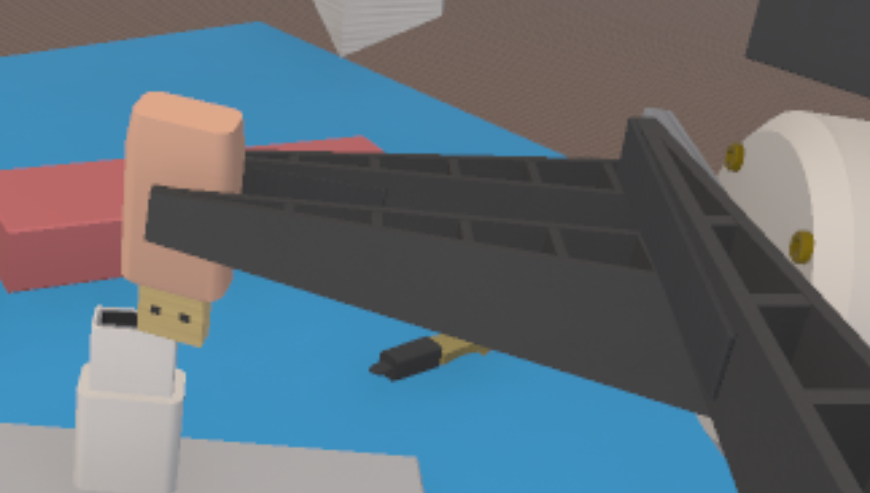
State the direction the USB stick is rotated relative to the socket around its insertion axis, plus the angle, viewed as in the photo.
clockwise, 17°

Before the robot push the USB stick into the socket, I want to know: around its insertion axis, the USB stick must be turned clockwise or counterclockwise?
Counterclockwise

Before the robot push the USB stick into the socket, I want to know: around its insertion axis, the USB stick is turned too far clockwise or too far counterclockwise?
Too far clockwise

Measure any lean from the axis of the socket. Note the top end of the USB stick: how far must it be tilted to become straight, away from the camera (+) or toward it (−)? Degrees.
9°

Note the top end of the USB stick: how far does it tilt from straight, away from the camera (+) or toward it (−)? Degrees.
-9°

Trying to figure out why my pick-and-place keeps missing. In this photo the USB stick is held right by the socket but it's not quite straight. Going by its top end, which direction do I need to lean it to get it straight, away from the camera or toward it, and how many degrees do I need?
Away from the camera, 9°

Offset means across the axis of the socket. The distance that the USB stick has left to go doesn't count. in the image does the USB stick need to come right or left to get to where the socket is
left

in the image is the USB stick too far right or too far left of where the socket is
too far right

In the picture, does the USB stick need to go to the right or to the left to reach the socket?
It needs to go to the left.

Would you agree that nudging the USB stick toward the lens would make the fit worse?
Yes

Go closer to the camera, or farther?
Farther.

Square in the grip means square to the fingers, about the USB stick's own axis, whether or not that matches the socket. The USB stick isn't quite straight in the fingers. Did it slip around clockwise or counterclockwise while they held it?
It slipped around clockwise, 13 degrees.

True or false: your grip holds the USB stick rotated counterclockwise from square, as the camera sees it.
False

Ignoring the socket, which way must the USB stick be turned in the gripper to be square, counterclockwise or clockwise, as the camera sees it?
It must be turned counterclockwise in the gripper.
